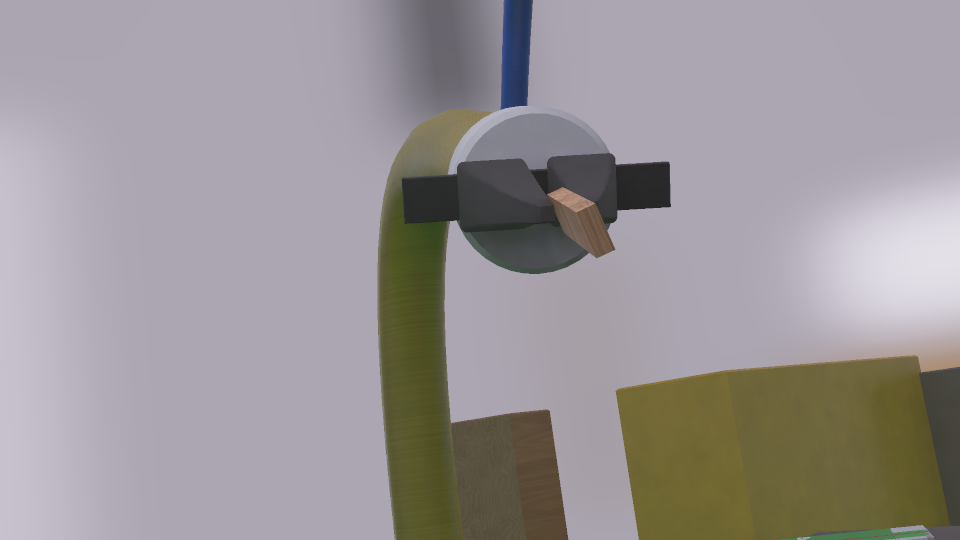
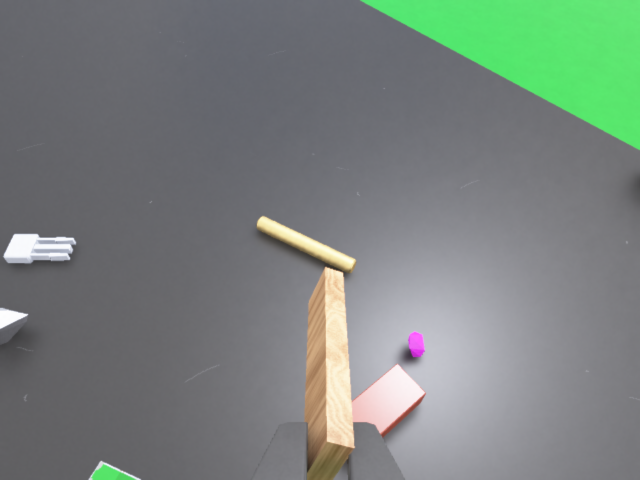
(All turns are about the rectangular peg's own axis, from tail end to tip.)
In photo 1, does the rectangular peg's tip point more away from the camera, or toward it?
Toward

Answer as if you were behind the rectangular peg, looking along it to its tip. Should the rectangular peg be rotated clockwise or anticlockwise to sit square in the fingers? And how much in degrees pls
Anticlockwise, 21 deg

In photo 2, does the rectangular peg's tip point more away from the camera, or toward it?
Away
